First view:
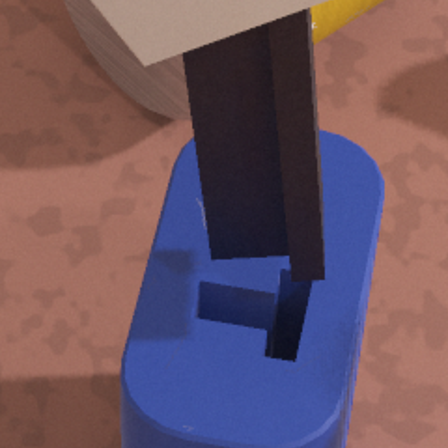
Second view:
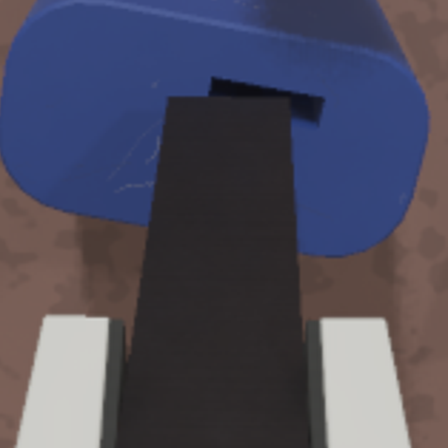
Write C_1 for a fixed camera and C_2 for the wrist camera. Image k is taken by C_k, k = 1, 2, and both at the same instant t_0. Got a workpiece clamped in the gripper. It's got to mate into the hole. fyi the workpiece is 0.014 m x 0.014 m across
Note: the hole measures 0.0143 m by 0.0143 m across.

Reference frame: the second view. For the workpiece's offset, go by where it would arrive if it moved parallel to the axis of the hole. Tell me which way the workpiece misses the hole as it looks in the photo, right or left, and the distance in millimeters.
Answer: Left, 3.6 millimeters
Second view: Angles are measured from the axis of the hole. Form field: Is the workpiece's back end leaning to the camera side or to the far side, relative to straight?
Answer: The back end leans 7° to the far side.
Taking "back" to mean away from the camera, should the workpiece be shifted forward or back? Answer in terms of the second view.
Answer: back
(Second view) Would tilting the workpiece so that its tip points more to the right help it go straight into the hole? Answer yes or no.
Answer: no
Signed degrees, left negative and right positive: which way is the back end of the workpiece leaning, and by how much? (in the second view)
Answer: -2°
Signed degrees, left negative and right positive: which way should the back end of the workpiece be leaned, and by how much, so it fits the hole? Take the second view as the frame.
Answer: +2°
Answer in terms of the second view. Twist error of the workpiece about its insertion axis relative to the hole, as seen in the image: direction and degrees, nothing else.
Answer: counterclockwise 10°
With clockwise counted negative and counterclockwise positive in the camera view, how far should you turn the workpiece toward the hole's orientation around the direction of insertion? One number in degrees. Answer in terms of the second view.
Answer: -10°
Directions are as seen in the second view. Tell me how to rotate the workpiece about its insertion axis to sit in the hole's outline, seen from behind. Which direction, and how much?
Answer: Clockwise, 10 degrees
